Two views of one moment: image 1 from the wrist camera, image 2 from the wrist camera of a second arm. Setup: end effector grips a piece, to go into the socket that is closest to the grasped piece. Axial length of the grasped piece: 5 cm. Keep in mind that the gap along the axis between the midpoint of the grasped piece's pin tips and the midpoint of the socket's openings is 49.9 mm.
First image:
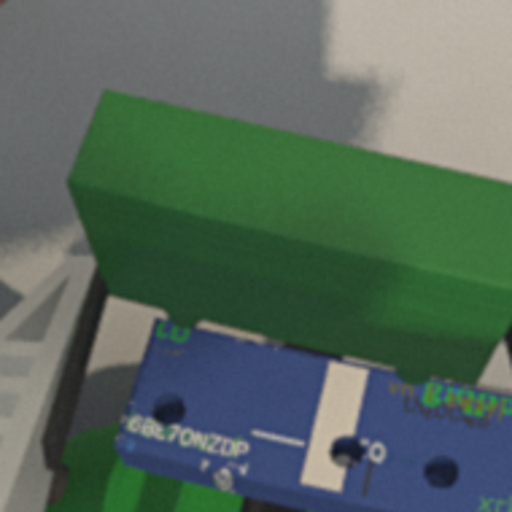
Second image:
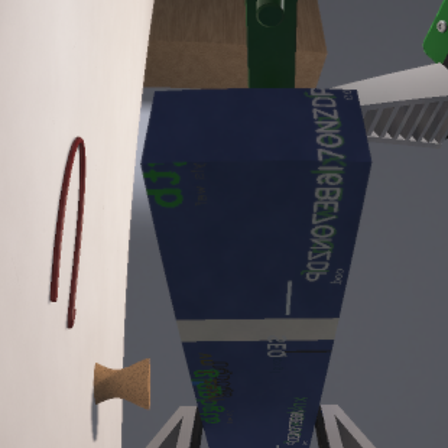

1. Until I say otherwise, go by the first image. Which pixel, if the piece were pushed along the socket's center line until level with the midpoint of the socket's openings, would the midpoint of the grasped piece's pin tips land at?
(297, 434)
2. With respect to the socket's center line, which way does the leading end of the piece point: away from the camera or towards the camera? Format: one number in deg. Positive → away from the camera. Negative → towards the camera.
2
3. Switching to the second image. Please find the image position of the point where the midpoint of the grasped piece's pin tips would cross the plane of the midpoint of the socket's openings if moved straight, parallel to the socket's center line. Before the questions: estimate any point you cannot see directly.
(275, 234)
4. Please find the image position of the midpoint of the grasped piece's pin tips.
(270, 79)
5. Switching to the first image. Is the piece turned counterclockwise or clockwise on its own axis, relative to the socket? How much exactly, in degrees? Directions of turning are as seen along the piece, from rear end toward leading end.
clockwise, 1°
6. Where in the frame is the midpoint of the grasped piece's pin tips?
(299, 339)
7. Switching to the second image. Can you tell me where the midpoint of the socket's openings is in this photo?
(283, 205)
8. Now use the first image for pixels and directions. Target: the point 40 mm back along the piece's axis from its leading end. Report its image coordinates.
(303, 224)
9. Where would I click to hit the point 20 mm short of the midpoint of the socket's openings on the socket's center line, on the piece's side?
(253, 397)
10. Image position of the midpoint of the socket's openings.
(256, 430)
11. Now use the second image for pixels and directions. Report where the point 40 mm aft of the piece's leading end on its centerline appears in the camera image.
(272, 7)
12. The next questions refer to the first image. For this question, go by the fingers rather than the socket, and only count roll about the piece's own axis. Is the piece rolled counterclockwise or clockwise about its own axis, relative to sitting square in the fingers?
clockwise
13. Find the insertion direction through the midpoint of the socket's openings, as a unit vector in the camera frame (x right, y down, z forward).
[-0.03, 0.54, 0.84]
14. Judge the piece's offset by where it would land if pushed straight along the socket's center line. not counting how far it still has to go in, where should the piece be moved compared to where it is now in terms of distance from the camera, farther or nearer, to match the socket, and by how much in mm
farther, 1.1 mm
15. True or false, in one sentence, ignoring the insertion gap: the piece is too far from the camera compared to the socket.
False, it is not too far from the camera.
